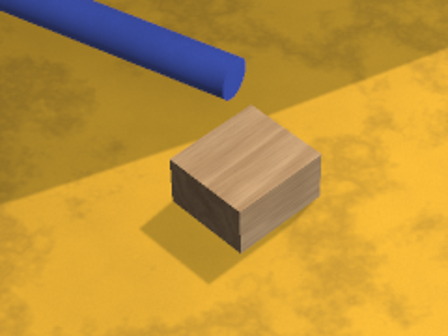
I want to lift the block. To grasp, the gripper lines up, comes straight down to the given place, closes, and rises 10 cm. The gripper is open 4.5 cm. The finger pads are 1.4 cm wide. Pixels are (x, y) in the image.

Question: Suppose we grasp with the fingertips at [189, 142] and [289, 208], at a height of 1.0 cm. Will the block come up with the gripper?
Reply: Yes.
